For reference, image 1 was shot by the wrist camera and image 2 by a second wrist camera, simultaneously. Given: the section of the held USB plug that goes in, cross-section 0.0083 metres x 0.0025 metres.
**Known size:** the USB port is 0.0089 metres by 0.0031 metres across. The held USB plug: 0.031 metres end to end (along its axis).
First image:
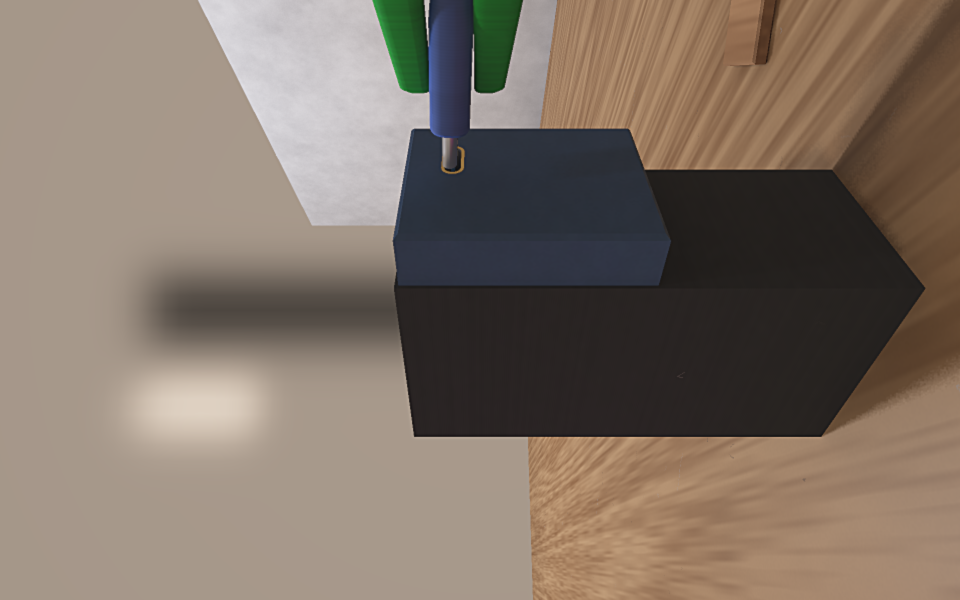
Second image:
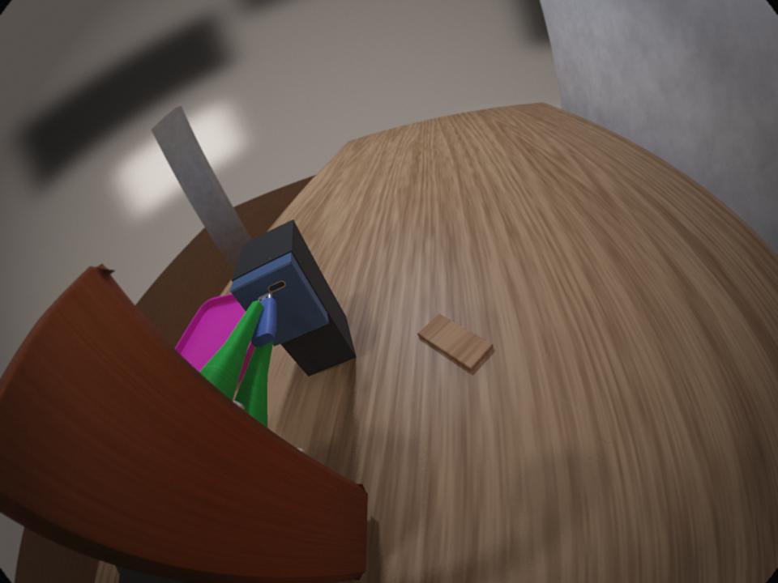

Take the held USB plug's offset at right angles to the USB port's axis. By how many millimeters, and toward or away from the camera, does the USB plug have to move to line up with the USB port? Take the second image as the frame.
3.7 mm toward the camera.
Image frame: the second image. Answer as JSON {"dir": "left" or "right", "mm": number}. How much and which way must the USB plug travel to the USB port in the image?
{"dir": "right", "mm": 5.4}
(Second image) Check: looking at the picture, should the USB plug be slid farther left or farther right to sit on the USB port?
Farther right
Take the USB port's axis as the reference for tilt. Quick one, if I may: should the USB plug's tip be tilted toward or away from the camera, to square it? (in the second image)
Away
